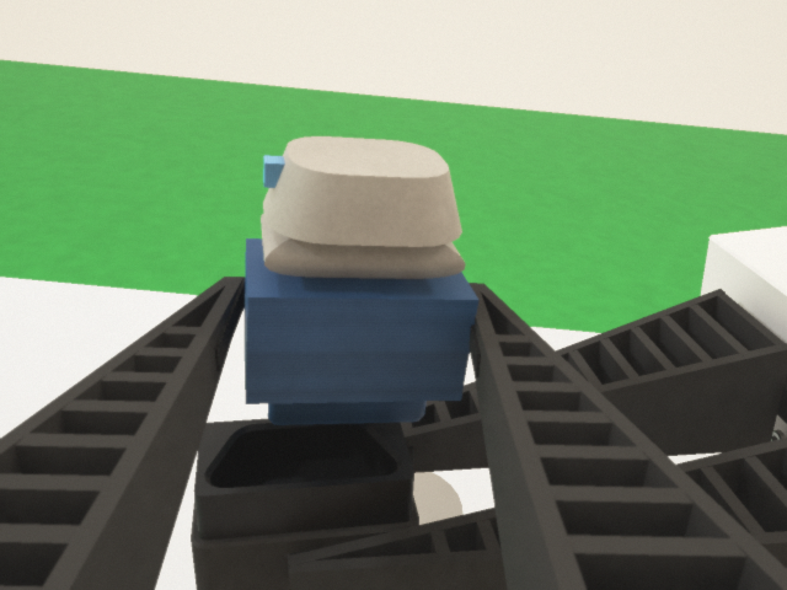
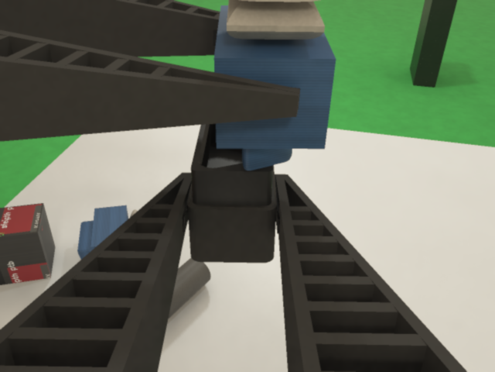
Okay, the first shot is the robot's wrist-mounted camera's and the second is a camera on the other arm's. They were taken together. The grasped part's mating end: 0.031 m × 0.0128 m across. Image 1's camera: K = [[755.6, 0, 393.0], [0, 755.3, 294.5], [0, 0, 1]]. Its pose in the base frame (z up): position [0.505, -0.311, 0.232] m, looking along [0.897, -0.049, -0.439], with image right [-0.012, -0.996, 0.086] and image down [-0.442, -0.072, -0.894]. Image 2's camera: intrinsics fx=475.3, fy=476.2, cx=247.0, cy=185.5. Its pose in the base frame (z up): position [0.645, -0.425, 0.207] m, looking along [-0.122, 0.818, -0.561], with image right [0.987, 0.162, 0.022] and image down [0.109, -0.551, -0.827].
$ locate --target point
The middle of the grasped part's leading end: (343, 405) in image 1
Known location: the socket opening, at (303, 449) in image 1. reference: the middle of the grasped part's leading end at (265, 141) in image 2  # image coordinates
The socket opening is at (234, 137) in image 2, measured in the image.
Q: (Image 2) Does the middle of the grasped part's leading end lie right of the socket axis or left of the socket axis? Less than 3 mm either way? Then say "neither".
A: Right
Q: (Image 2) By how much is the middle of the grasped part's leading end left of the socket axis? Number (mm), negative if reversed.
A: -9
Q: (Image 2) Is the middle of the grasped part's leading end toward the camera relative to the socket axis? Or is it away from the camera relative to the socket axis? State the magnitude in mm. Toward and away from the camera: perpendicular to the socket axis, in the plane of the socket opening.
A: Toward, 9 mm
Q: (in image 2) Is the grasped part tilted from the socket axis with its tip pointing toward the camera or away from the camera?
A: Away
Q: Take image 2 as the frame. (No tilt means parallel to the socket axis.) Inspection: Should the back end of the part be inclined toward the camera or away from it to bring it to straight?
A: The back end should be inclined 4° away from the camera.
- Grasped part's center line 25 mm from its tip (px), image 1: (354, 295)
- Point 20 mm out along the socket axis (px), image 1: (301, 361)
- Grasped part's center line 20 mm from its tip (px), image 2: (268, 71)
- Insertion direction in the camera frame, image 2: [-0.01, 0.86, 0.52]
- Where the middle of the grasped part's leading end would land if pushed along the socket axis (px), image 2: (265, 151)
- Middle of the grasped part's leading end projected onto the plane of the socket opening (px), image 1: (343, 418)
